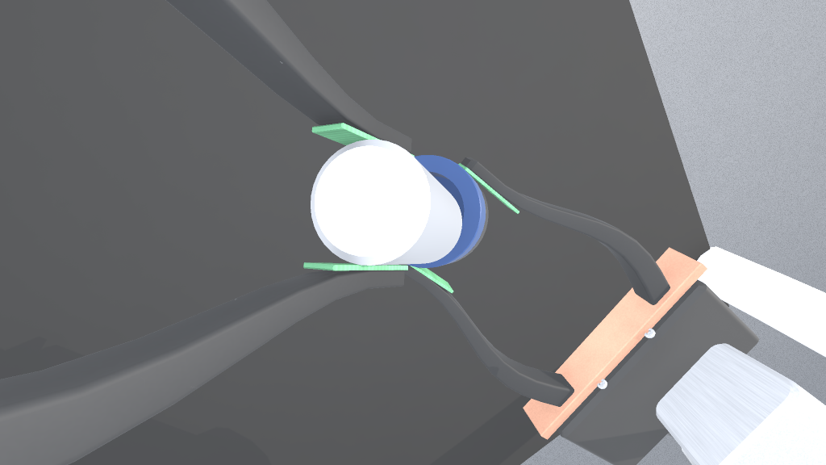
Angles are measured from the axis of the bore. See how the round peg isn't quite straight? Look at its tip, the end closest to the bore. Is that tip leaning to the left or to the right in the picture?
Left
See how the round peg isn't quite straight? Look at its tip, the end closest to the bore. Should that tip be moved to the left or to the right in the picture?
Right
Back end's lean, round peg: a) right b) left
a
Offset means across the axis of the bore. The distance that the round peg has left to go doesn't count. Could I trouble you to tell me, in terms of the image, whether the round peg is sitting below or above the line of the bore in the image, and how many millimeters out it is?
Below, 4.6 mm
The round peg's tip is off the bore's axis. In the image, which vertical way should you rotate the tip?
Up
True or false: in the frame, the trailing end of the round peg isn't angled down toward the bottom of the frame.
True
